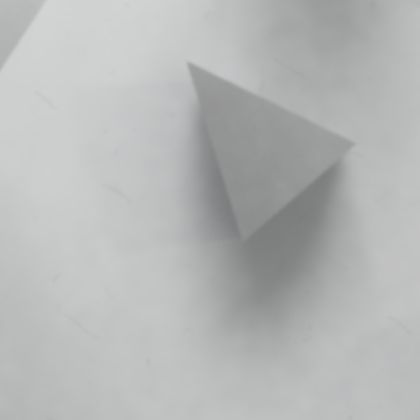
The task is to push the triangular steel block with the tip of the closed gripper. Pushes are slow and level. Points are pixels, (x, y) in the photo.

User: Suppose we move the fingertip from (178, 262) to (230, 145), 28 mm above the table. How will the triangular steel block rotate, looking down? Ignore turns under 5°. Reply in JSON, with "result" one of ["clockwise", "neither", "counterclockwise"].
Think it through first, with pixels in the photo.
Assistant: In the photo, it goes mostly up.
The center of mass is at (261, 152).
The push's line passes left of the center of mass.
Pushing up, left of the center of mass, turns it clockwise.
Answer: {"result": "clockwise"}
